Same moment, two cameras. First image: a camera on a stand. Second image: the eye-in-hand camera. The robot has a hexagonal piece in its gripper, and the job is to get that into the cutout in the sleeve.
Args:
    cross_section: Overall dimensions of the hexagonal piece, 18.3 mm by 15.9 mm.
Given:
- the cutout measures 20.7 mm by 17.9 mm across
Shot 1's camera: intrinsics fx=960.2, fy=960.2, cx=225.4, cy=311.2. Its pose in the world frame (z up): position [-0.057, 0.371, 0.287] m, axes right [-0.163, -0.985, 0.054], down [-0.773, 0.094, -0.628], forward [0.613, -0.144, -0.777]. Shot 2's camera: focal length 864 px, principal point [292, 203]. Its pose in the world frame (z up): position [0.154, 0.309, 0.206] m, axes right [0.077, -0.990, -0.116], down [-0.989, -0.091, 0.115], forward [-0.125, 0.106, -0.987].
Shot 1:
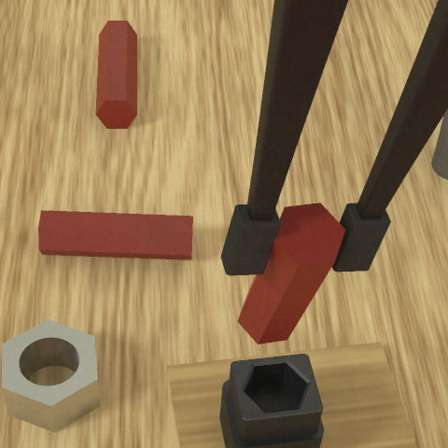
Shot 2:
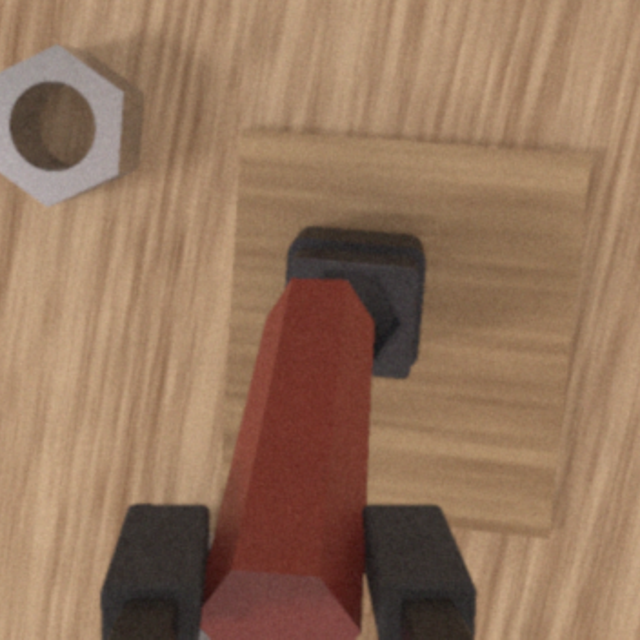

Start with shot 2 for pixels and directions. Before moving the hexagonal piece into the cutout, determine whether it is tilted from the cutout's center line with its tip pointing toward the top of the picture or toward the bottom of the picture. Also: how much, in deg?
Up, 19 degrees
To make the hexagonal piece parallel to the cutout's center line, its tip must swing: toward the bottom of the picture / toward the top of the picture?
Down
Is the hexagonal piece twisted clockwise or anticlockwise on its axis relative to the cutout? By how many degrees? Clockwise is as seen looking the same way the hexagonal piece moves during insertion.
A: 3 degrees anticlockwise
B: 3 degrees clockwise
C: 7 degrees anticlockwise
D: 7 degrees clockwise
A
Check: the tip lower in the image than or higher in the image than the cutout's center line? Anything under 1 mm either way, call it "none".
Higher
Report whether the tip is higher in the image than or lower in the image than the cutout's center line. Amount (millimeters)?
Higher, 6.7 mm
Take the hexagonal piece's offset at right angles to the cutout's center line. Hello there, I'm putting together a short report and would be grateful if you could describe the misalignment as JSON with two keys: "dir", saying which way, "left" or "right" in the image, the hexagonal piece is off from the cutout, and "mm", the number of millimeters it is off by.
{"dir": "left", "mm": 3.7}
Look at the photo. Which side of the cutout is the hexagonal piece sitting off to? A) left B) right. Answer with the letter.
A
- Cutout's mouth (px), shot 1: [276, 385]
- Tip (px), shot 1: [267, 317]
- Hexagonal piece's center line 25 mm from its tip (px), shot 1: [282, 286]
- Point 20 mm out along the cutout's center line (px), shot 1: [282, 347]
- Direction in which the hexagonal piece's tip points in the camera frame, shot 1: [-0.13, 0.34, 0.93]
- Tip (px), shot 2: [319, 319]
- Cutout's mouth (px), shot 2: [349, 319]
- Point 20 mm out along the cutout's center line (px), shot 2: [343, 346]
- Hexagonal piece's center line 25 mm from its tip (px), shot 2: [306, 416]
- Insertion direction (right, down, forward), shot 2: [0.12, -0.12, 0.99]
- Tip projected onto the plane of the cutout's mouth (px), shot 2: [331, 285]
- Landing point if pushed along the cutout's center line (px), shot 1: [259, 370]
